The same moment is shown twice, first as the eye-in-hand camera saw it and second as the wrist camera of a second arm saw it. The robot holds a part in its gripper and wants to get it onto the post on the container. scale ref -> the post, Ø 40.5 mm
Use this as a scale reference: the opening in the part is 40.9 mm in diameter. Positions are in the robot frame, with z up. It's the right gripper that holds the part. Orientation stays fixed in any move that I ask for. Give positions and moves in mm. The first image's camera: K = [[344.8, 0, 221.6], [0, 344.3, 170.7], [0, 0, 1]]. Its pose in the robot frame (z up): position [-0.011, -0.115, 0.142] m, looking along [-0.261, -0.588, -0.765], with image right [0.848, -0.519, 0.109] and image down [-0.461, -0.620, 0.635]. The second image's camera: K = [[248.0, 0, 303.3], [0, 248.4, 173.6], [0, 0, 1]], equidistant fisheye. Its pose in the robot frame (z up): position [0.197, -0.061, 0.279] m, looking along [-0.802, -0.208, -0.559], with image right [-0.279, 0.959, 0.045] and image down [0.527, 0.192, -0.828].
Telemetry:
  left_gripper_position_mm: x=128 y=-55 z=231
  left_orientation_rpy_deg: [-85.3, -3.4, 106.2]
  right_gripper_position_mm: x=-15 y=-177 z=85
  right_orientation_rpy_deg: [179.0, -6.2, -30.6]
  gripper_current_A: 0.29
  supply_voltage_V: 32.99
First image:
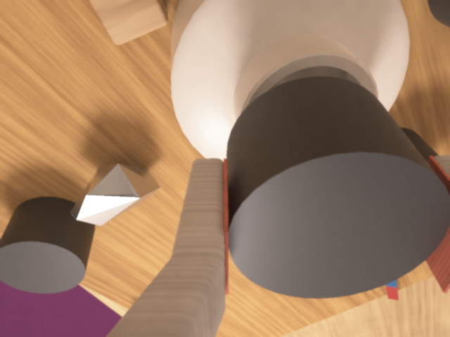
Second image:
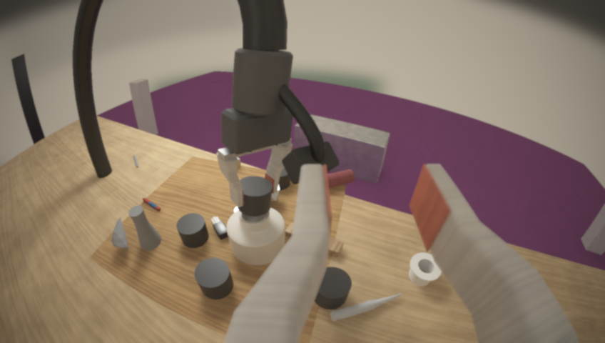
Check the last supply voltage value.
32.99 V
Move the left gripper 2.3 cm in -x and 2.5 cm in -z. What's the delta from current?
x=-23 y=0 z=-25
